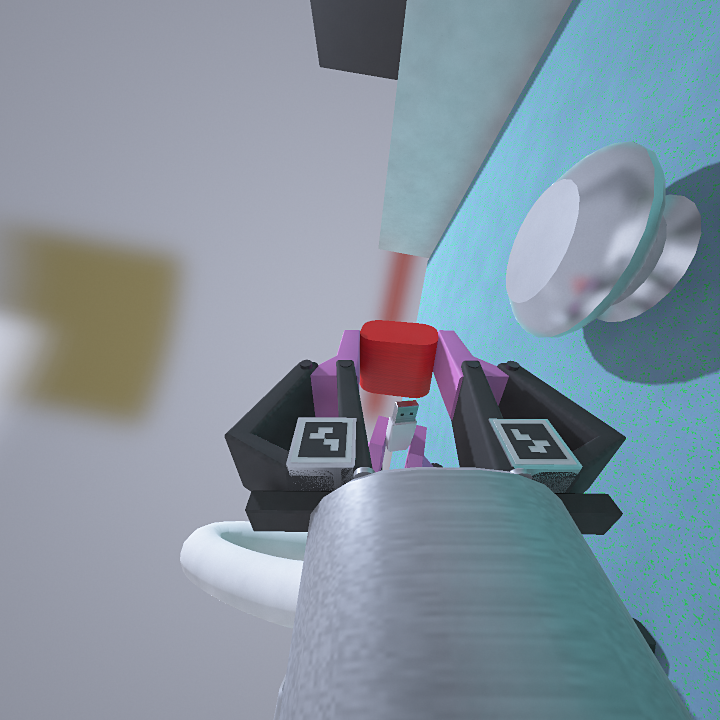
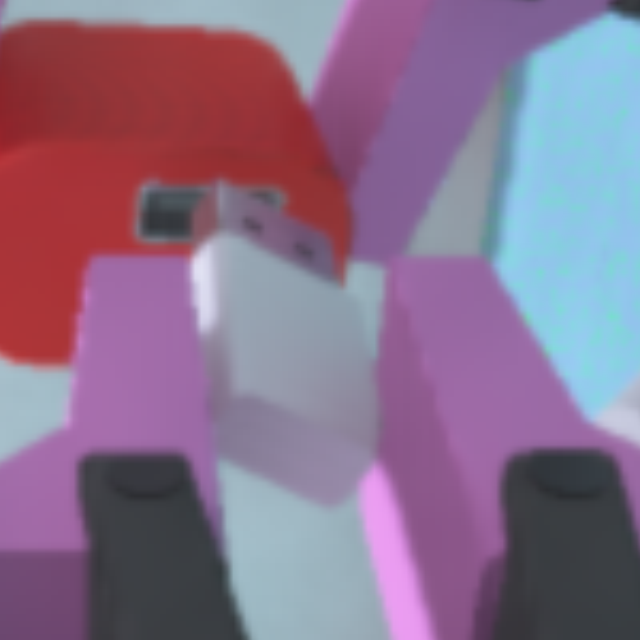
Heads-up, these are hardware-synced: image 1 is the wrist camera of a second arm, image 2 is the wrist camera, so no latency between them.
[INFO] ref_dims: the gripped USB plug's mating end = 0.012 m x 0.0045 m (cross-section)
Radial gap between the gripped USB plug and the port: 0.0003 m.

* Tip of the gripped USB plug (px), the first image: (407, 403)
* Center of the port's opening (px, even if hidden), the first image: (402, 389)
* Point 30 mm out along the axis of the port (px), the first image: (397, 431)
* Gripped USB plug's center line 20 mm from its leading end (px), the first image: (400, 429)
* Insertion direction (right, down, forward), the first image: [0.01, -0.86, -0.52]
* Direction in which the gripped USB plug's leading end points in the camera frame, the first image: [0.09, -0.83, -0.56]
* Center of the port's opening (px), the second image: (209, 215)
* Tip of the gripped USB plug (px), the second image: (260, 226)
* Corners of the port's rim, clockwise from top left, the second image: (144, 187), (280, 193), (271, 242), (138, 236)
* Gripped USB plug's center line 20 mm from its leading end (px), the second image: (276, 346)
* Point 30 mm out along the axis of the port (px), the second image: (260, 388)
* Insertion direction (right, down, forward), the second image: [-0.04, -0.56, 0.83]
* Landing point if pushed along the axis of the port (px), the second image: (249, 193)
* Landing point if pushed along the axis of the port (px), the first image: (408, 393)
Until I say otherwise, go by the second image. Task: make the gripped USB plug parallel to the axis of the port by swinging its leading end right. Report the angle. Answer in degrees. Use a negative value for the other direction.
-5
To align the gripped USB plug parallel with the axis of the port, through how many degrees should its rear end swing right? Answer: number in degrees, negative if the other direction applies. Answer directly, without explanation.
+5
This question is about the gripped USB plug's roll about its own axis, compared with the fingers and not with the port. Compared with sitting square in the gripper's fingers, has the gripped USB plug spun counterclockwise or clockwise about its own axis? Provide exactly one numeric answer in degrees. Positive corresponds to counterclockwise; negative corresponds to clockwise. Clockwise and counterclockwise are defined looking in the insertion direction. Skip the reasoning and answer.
-29
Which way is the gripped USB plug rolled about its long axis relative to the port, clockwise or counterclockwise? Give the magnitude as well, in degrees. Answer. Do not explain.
24 degrees clockwise
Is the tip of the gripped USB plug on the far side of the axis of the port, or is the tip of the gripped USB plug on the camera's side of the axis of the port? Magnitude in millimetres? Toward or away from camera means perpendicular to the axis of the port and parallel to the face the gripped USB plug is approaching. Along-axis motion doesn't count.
1 mm to the camera's side
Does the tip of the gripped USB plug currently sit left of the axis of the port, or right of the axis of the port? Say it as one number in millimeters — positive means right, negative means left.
+4
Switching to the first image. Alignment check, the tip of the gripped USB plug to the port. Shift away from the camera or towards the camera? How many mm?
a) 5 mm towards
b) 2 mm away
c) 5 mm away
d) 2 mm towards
b
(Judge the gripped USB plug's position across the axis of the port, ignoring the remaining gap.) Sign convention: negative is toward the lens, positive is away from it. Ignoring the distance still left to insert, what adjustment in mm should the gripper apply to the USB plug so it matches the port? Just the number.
2
